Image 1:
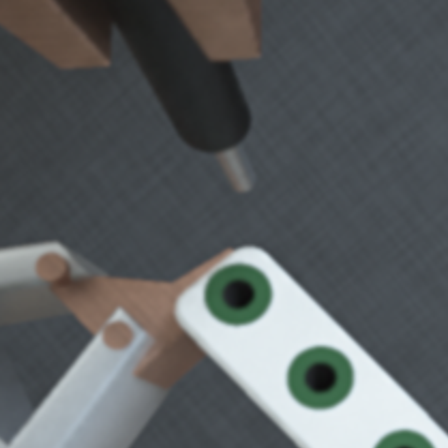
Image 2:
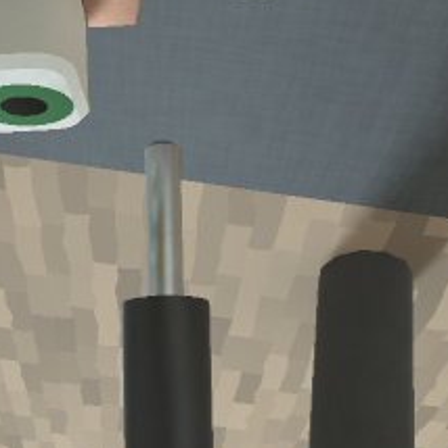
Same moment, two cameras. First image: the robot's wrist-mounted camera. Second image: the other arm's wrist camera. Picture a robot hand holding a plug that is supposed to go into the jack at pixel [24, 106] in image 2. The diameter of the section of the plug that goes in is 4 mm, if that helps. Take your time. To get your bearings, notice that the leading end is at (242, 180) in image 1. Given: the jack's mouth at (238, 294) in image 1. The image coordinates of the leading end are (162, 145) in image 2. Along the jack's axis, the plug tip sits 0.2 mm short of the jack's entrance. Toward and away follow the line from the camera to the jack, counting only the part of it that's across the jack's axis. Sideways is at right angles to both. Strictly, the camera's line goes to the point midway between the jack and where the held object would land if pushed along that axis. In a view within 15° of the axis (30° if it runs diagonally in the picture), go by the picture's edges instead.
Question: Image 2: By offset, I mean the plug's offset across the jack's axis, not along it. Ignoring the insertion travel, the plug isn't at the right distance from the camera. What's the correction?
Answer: Bring it closer to the camera.

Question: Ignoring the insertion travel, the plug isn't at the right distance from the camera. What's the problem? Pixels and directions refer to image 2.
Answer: It's too far from the camera.

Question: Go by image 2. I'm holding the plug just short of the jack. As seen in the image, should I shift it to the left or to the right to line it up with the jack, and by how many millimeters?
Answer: To the left, 14.2 mm

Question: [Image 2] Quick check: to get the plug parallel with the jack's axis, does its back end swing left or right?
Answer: Right

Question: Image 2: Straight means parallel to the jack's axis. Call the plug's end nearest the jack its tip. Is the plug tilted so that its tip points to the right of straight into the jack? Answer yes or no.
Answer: yes
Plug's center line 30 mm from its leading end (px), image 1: (187, 65)
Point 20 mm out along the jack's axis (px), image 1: (199, 239)
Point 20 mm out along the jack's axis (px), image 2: (30, 306)
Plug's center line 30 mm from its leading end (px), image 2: (168, 412)
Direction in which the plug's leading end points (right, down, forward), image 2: [-0.02, -1.00, 0.09]
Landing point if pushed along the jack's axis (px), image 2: (162, 143)
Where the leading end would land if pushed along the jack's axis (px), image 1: (242, 181)
